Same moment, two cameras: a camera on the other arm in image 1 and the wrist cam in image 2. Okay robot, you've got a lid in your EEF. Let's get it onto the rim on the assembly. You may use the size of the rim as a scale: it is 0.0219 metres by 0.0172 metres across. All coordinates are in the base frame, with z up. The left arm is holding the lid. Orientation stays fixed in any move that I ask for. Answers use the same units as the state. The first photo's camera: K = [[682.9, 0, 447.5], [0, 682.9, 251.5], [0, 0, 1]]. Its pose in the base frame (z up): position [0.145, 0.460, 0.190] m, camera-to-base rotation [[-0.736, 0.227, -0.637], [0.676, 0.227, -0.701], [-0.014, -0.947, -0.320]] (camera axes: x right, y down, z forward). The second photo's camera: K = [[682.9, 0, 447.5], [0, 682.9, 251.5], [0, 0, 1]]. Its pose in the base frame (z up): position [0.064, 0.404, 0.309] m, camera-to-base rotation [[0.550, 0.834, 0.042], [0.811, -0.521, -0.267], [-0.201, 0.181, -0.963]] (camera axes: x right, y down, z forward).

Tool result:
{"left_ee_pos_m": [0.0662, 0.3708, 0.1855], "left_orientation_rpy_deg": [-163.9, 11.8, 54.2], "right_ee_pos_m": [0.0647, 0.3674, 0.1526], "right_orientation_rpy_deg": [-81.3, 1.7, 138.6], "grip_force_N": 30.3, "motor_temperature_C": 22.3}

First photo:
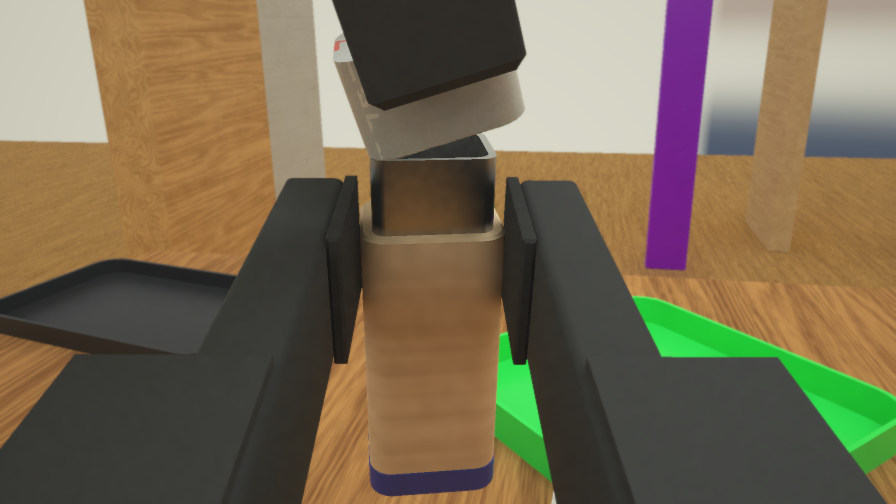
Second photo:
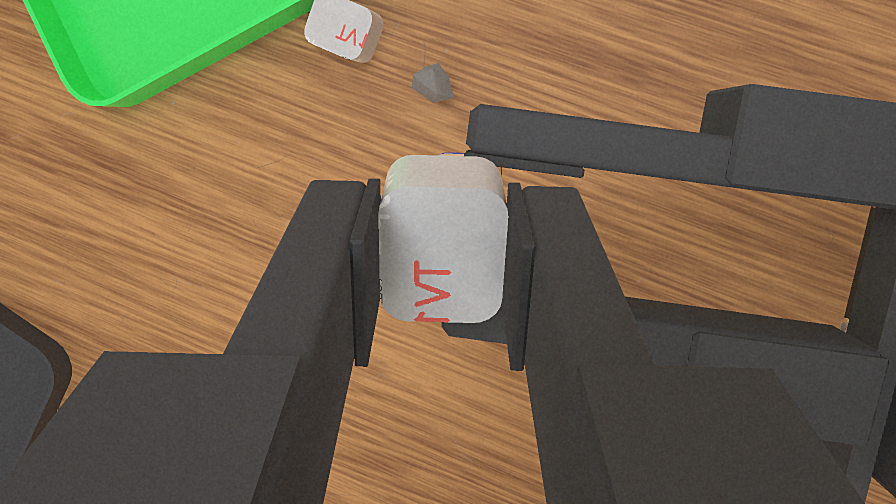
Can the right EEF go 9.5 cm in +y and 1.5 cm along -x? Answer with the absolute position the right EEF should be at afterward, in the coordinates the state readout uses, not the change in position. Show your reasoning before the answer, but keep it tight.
Now at [0.0647, 0.3674, 0.1526]
Move by [-0.0150, 0.0950, 0.0000]
x: 0.0647 - 0.0150 = 0.0497
y: 0.3674 + 0.0950 = 0.4624
z: 0.1526 + 0.0000 = 0.1526
So: [0.0497, 0.4624, 0.1526]
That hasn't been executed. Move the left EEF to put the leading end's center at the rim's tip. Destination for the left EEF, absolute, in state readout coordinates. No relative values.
[0.0677, 0.3691, 0.1809]
